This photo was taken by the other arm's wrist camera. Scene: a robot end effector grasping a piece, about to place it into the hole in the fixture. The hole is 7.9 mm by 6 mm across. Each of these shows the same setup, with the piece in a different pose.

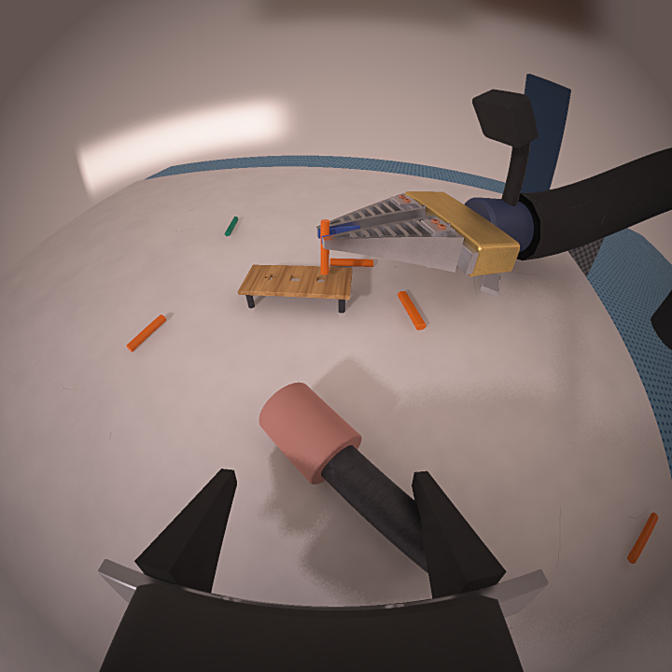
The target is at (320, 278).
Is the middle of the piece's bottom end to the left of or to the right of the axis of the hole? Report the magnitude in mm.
Right, 2.8 mm

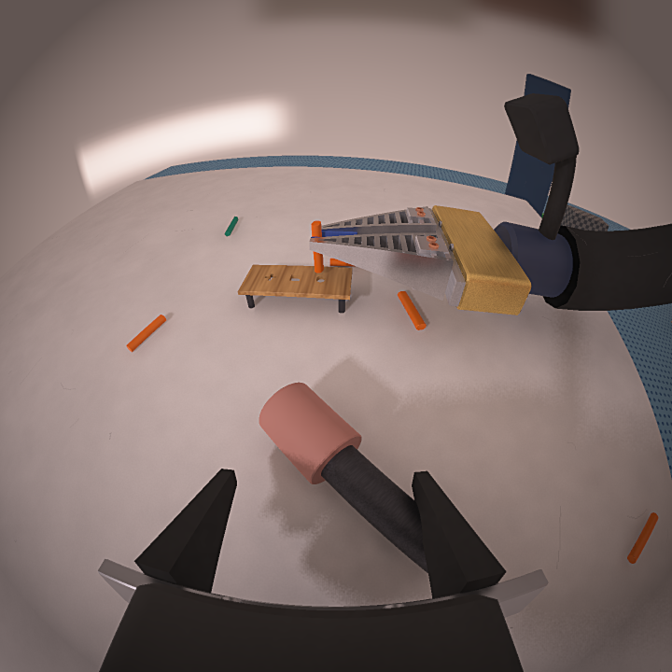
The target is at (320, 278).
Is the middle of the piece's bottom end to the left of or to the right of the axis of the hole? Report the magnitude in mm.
Left, 0.8 mm

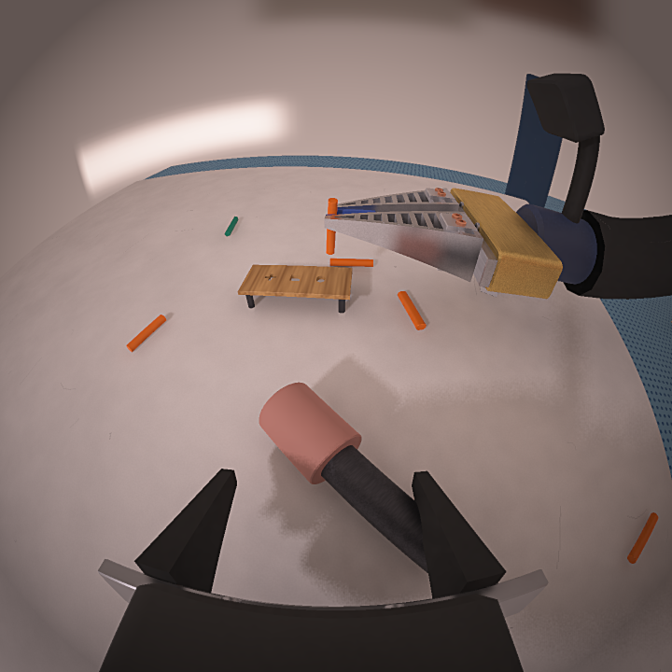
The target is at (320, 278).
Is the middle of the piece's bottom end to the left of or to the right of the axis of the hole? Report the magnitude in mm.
Right, 6.8 mm

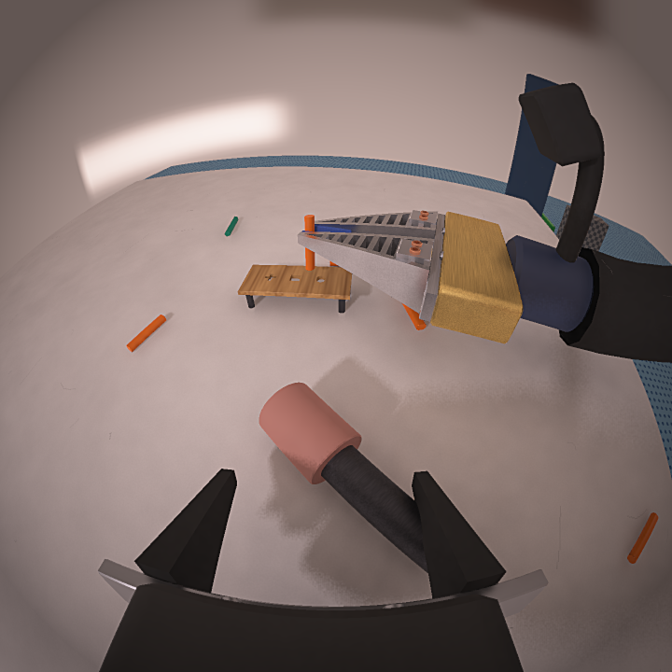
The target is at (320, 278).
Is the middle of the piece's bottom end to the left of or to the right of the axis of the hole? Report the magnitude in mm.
Left, 6.8 mm

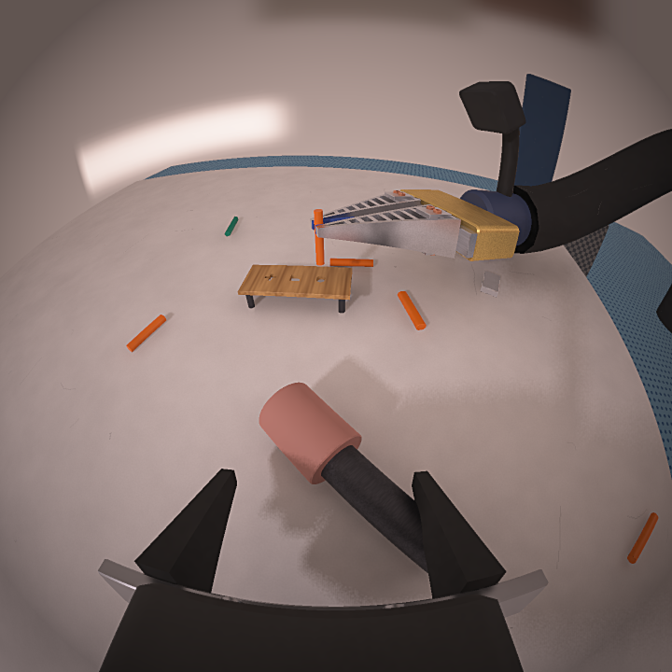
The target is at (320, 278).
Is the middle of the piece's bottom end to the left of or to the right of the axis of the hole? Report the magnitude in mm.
Right, 0.1 mm

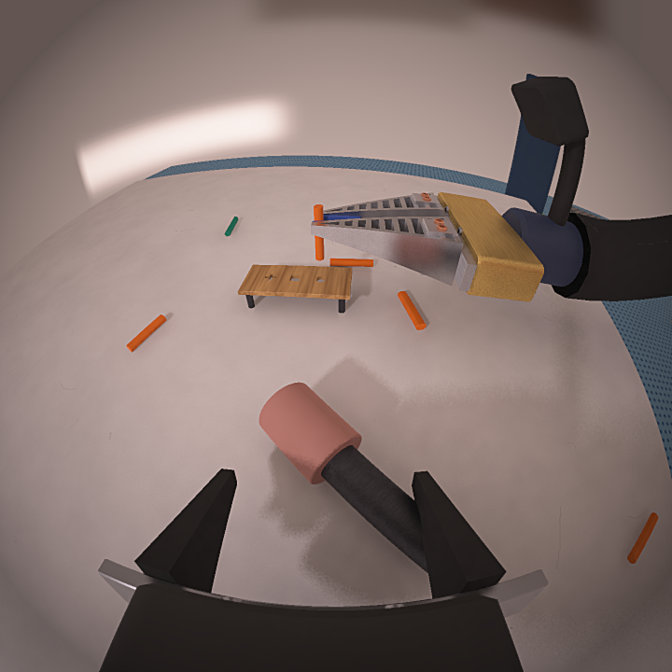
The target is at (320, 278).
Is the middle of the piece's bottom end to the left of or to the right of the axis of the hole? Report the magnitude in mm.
0.0 mm

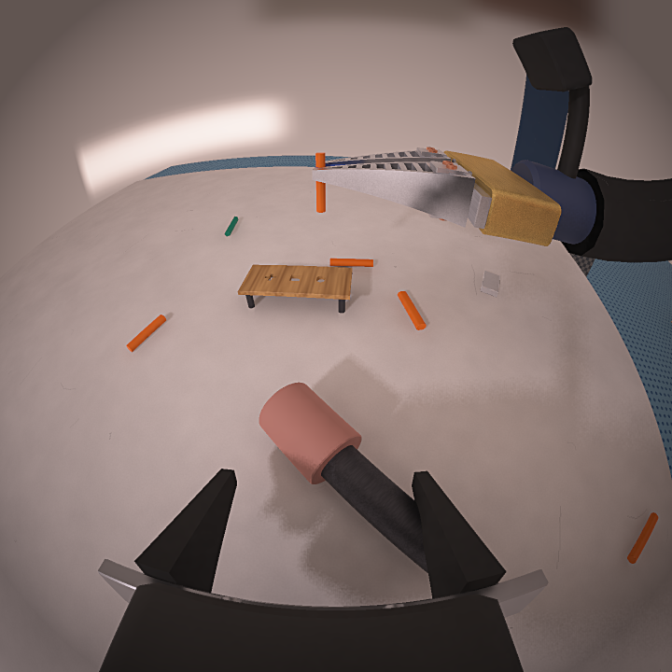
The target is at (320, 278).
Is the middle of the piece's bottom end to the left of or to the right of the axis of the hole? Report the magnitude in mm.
Right, 1.6 mm

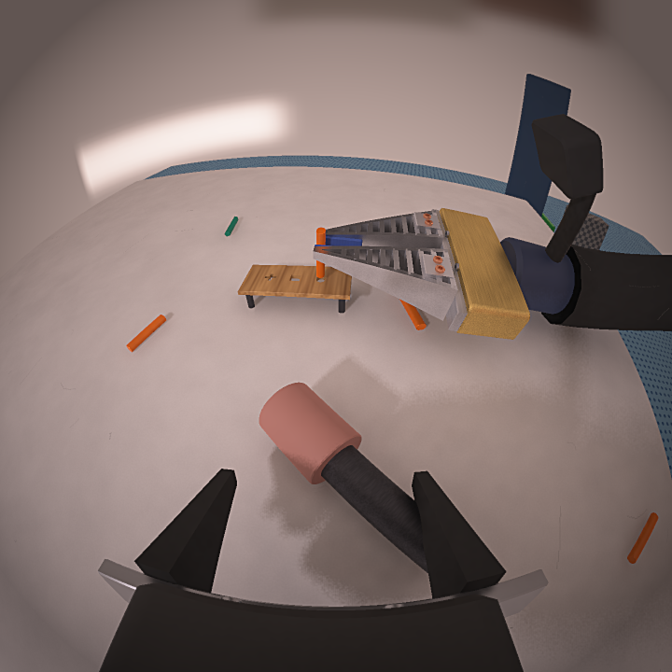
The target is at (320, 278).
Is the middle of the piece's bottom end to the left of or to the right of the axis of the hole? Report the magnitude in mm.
0.0 mm
